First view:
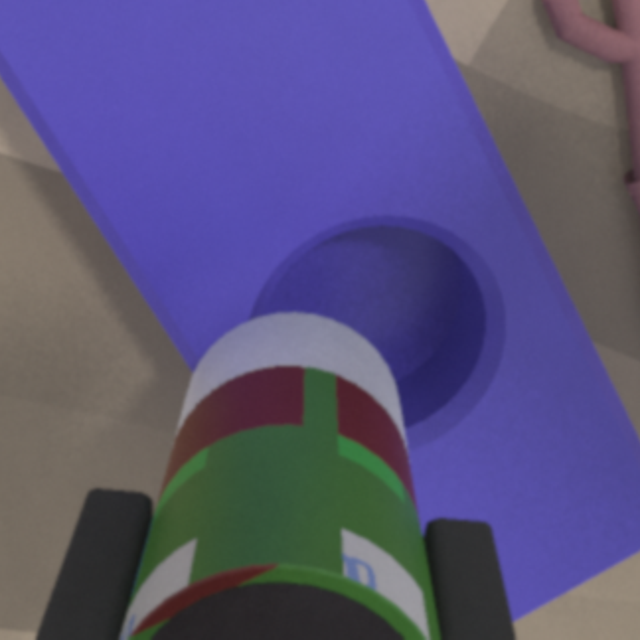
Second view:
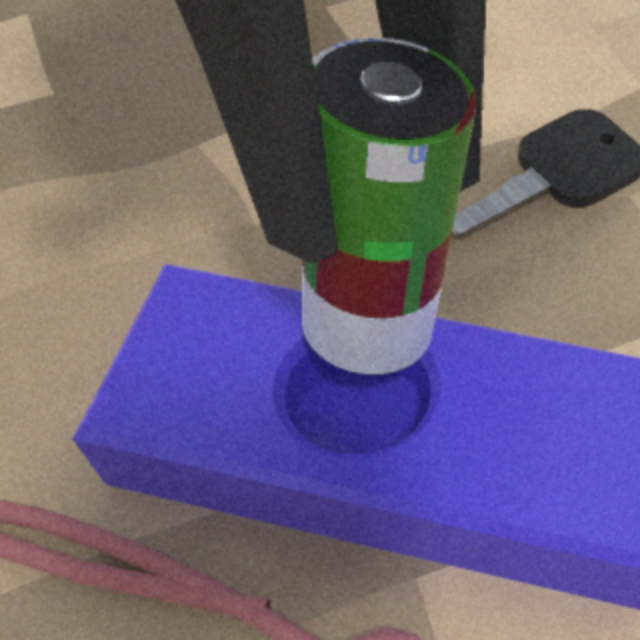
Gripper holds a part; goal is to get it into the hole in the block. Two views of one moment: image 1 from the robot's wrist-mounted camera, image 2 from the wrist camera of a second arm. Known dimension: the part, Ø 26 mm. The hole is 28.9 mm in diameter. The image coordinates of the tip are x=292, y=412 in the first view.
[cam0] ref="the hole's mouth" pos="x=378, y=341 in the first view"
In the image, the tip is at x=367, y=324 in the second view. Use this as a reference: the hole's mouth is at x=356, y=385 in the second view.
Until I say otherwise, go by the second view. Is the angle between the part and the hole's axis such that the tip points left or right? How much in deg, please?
left, 9 deg

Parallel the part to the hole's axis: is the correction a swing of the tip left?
no

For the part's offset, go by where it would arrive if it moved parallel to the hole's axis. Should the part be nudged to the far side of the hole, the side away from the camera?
No

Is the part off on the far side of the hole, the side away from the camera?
Yes

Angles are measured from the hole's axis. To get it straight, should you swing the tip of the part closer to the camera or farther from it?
farther

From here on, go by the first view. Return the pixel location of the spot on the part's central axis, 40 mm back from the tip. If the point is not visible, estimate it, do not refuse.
x=282, y=632

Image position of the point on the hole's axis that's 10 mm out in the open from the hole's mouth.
x=396, y=381

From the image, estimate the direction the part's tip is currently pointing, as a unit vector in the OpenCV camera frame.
[0.00, -0.20, 0.98]

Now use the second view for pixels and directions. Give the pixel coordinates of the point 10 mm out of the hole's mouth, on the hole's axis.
x=351, y=353

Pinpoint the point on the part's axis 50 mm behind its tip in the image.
x=391, y=87

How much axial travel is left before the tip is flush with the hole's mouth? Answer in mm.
2.1 mm

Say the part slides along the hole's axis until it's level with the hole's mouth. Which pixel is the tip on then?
x=368, y=331

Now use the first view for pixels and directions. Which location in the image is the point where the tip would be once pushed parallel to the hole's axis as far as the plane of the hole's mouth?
x=290, y=403
